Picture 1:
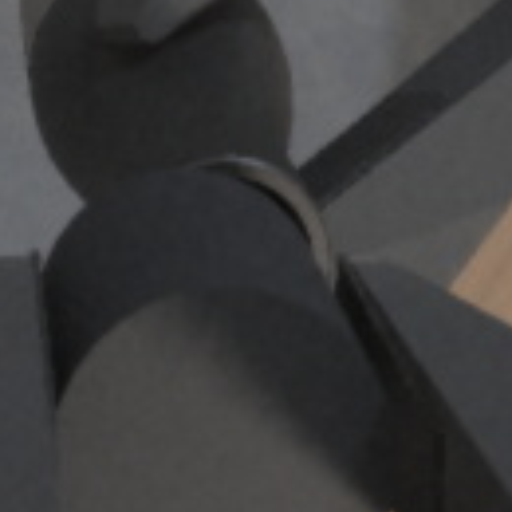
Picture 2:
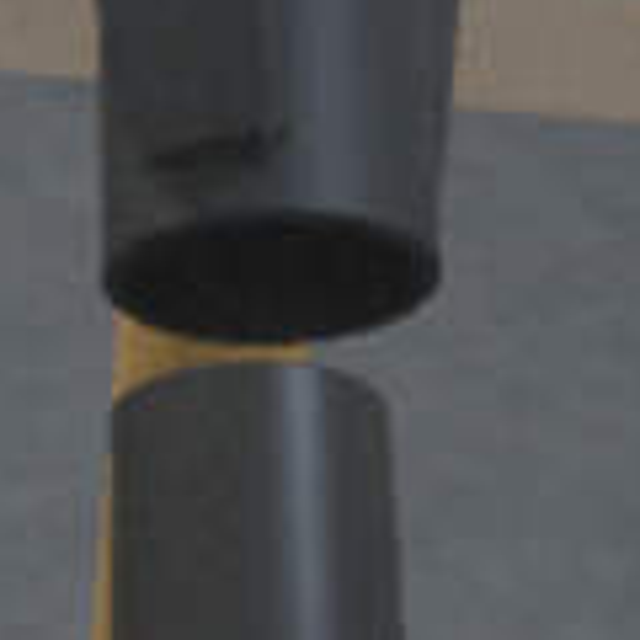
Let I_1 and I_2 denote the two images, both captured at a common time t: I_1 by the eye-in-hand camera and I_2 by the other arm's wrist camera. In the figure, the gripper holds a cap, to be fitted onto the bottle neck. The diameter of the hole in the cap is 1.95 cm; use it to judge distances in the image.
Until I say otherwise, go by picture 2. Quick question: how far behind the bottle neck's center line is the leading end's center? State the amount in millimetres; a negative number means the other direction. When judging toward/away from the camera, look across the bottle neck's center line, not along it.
5

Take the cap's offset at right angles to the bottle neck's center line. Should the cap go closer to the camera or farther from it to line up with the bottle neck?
Closer

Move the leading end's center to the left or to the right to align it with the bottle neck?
Left

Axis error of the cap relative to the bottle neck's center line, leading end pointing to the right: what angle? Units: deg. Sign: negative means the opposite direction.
0
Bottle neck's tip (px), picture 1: (228, 262)
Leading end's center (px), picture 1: (180, 312)
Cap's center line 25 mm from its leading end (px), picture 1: (223, 459)
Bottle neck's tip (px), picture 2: (248, 410)
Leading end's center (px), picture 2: (271, 284)
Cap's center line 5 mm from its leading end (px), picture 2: (268, 216)
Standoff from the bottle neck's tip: 11 mm
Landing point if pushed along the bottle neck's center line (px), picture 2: (277, 436)
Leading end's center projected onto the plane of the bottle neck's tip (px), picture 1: (165, 263)
